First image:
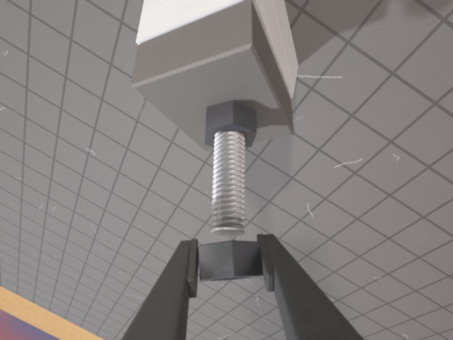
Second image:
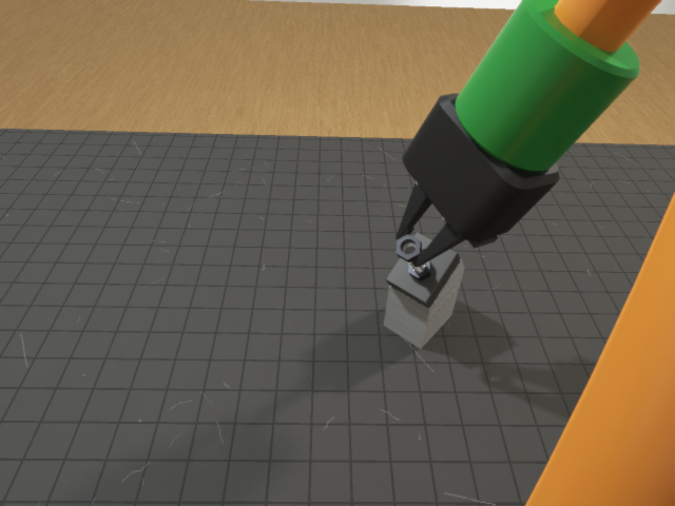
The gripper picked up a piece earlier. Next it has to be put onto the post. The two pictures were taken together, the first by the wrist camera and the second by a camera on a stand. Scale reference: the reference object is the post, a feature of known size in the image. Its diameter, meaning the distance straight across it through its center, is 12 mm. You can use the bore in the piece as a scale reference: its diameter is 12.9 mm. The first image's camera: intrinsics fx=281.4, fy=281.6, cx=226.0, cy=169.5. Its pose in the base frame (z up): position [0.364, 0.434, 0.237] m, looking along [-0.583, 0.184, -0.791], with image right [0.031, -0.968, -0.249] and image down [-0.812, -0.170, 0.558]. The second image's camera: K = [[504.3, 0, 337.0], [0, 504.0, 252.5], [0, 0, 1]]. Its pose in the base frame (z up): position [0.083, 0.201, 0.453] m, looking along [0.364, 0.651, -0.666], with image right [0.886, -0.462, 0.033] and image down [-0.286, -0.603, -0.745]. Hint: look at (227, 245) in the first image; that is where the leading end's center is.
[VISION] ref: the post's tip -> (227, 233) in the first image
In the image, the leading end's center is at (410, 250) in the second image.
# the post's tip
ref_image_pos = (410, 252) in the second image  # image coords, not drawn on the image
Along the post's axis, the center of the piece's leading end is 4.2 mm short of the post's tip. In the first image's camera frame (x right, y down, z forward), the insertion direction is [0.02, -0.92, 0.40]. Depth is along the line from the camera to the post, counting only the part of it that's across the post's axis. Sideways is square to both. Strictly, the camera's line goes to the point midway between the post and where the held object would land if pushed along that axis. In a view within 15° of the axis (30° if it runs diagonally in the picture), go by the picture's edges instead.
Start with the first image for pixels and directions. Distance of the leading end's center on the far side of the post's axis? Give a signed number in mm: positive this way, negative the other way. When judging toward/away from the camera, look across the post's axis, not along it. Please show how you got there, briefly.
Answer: The first image: leading end at (227, 245), post at (227, 233)
The second image: leading end at (410, 250), post at (410, 252)
Let g be the gap along the axis, d the offset away from the first image's camera, and s the offset to the right in the first image
s ≈ 0.0 mm
In the first image it looks 4.1 mm out along the axis: 0.98 g + 0.19 d = 4.1
In the second image it looks 0.3 mm across the axis (right is positive): -1.0 d + 0.08 s = 0.3
Solving: g = 4.2 mm, d = -0.3 mm
Answer: -0.3

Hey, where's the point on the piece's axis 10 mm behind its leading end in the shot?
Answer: (230, 278)

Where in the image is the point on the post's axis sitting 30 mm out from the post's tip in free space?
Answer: (226, 335)

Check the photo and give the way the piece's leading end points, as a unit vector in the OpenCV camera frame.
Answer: [-0.07, -0.91, 0.40]

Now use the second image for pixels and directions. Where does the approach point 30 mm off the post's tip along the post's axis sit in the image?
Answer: (403, 238)

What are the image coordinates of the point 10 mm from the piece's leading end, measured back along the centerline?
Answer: (408, 246)

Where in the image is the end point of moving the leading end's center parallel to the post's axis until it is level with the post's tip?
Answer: (411, 252)

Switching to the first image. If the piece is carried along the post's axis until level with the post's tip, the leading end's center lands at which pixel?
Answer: (227, 233)
